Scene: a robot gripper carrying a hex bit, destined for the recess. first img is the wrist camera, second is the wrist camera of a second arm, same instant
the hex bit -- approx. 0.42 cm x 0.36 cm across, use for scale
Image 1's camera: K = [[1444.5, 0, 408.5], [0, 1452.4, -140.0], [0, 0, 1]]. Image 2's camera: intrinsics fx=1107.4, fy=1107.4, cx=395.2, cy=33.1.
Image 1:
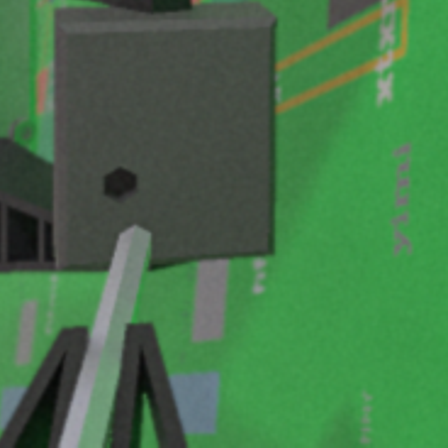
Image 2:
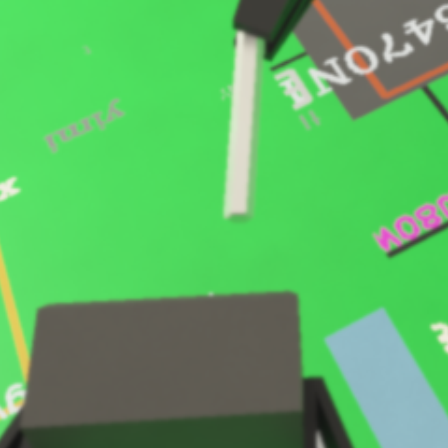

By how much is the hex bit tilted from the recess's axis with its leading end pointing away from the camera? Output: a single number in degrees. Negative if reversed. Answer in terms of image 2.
10
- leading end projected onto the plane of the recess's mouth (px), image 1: (125, 206)
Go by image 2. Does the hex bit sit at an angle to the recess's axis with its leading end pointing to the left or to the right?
left
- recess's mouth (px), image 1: (120, 185)
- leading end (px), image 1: (136, 241)
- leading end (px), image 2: (238, 218)
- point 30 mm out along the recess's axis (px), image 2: (219, 129)
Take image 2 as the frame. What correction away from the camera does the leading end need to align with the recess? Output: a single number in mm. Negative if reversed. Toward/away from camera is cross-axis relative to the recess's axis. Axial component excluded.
0
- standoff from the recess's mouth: 15 mm
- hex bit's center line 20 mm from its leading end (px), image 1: (118, 311)
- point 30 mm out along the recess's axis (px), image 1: (141, 256)
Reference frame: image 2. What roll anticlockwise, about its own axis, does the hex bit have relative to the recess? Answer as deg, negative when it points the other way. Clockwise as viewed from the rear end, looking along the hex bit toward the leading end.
2
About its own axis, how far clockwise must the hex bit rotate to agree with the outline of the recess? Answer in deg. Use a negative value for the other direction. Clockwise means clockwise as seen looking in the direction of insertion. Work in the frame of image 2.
2
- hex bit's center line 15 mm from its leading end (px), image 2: (245, 121)
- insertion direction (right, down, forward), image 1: [-0.27, -0.04, 0.96]
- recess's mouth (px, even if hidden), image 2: (214, 318)
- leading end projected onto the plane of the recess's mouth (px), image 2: (237, 319)
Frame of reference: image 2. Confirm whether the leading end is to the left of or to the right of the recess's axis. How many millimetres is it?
3 mm right
